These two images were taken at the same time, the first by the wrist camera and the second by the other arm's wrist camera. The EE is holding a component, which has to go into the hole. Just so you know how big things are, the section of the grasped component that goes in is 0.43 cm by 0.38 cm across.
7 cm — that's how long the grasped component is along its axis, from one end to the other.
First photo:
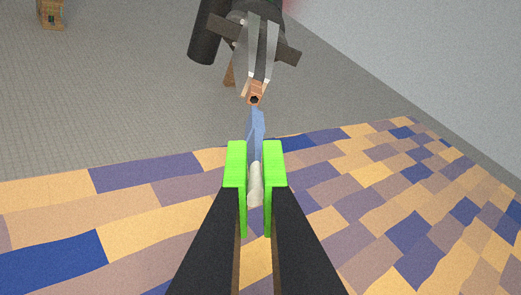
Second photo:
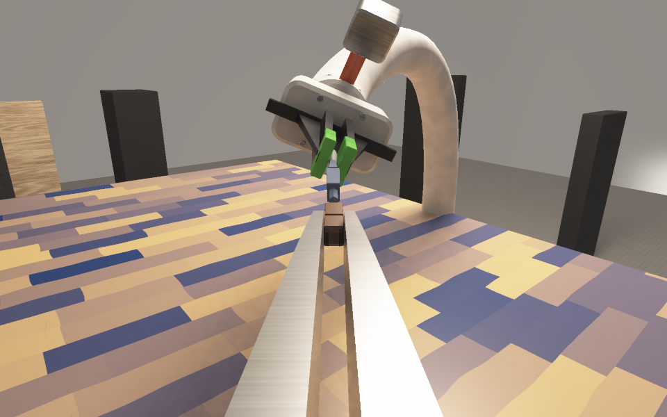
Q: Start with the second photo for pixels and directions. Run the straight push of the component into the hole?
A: Yes. It's lined up and straight, so slide it straight in.
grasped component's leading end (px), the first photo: (254, 108)
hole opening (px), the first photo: (254, 99)
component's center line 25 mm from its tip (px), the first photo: (254, 131)
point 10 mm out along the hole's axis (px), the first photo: (254, 107)
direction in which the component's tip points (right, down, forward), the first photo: [-0.02, -0.55, 0.84]
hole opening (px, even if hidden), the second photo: (333, 211)
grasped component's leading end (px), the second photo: (333, 201)
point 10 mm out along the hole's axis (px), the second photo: (333, 202)
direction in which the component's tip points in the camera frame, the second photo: [0.01, 0.39, -0.92]
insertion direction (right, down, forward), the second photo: [0.00, 0.39, -0.92]
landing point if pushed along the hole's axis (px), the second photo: (333, 211)
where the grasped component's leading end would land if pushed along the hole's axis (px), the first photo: (254, 99)

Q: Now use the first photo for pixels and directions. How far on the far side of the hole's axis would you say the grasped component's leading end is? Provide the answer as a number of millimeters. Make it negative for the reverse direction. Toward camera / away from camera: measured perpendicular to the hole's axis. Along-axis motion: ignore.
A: 0
